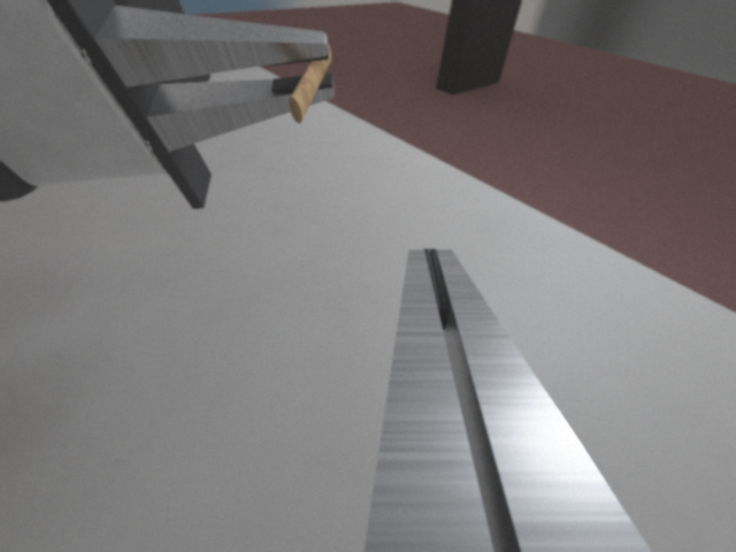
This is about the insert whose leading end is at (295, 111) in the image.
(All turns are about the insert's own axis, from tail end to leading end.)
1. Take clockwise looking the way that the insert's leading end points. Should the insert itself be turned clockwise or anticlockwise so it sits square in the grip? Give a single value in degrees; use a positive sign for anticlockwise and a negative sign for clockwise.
6
